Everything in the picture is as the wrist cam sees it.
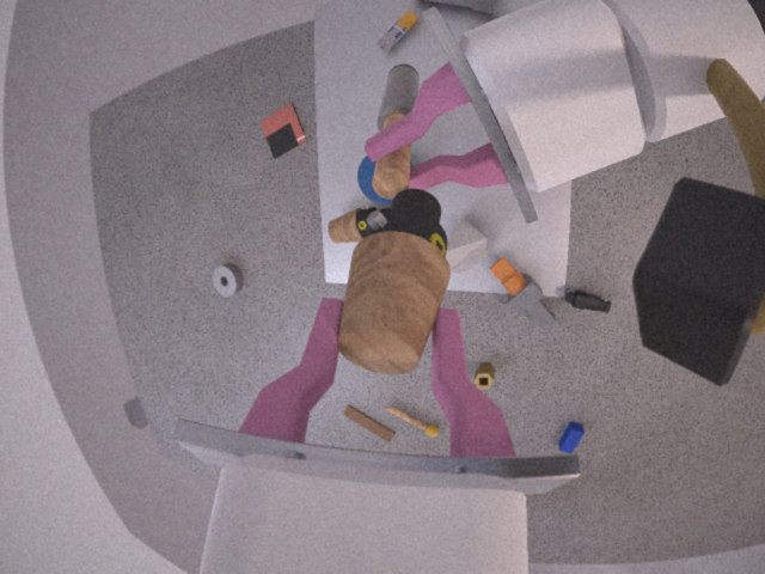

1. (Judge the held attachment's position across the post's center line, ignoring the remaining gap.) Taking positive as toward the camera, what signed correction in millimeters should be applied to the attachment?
+8.8 mm

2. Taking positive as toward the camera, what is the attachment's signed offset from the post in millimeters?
-8.8 mm

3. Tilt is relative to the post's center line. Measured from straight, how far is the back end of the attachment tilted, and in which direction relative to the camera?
2°, away from the camera

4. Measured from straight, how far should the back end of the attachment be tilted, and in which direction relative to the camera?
2°, toward the camera

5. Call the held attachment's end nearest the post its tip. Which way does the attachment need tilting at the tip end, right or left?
Left

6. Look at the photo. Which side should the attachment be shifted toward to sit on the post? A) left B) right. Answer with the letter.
A

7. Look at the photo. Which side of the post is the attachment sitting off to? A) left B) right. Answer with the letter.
B
